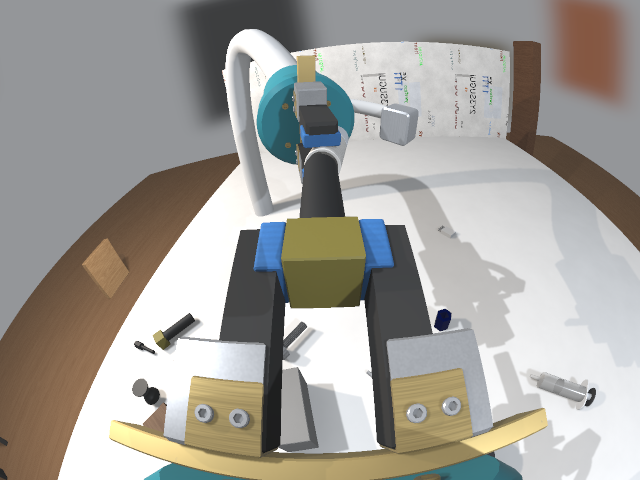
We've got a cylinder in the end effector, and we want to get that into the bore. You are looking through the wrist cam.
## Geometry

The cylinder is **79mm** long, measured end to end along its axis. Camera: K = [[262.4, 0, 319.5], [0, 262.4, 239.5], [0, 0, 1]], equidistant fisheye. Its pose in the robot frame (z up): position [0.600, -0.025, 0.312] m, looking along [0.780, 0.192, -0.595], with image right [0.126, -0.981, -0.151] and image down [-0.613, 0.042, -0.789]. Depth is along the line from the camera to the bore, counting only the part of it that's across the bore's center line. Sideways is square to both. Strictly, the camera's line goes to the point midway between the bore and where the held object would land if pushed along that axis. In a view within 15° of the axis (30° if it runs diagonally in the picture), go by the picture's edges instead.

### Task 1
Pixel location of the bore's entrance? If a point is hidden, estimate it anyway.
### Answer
(322, 166)

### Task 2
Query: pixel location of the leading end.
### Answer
(320, 167)

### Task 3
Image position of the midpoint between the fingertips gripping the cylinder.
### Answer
(323, 241)

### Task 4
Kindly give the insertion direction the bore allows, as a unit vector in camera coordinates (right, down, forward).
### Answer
[0.17, -0.60, 0.78]

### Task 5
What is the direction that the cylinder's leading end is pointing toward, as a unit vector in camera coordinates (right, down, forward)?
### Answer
[-0.01, -0.64, 0.77]

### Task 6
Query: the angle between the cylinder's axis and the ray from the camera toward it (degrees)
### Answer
24

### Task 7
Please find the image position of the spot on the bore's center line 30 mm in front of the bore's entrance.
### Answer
(312, 189)

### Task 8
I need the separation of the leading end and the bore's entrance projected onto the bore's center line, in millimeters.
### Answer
10.2

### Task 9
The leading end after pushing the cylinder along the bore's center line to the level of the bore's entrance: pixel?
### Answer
(323, 161)

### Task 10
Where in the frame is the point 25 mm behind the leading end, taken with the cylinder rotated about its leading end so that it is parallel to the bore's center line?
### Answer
(311, 188)

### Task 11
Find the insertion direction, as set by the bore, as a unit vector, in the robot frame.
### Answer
[1.00, -0.04, -0.02]

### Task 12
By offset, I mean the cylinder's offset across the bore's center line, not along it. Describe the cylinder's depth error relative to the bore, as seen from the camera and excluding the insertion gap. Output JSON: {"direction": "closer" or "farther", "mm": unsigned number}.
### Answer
{"direction": "closer", "mm": 3.0}

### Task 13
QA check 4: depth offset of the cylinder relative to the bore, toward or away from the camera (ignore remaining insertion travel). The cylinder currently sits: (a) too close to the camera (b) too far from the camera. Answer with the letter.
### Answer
a

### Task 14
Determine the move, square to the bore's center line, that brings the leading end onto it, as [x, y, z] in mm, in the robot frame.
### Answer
[0.0, 1.1, -2.9]

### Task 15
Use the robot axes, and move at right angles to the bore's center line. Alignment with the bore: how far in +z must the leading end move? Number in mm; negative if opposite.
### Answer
-2.9

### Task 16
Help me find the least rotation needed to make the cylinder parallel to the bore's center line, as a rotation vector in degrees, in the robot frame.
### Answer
[0, 4, -10]

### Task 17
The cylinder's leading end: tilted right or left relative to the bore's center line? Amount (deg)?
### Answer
10 degrees left

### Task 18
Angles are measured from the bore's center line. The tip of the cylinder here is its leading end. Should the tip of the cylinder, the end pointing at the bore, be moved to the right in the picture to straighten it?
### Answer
Yes

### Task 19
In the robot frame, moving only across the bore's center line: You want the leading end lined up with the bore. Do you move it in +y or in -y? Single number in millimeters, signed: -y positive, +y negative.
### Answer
-1.1
